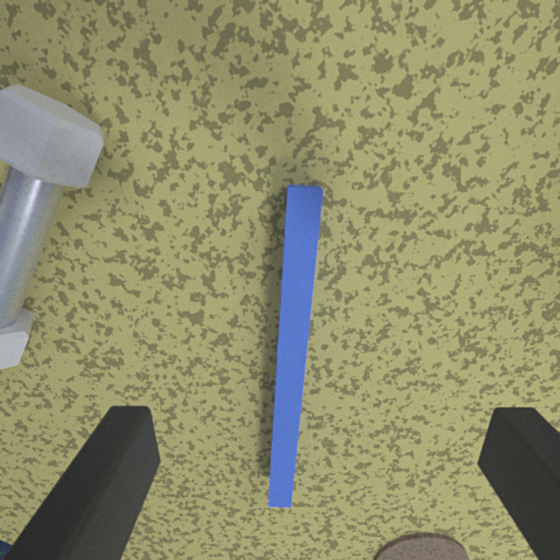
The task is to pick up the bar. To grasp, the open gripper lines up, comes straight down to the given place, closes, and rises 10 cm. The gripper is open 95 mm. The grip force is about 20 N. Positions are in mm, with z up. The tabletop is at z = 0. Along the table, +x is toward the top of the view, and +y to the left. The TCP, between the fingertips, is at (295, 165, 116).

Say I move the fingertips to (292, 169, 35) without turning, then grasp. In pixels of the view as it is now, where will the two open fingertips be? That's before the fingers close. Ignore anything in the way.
(209, 316) and (384, 316)

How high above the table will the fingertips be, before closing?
35 mm

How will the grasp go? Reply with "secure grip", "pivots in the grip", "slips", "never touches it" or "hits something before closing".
never touches it

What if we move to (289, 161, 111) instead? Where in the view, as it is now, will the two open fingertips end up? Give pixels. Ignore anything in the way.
(181, 436) and (481, 437)

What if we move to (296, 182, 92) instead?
(136, 378) and (395, 379)

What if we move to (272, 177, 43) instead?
(194, 355) and (369, 355)

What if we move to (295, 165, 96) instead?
(180, 386) and (448, 387)
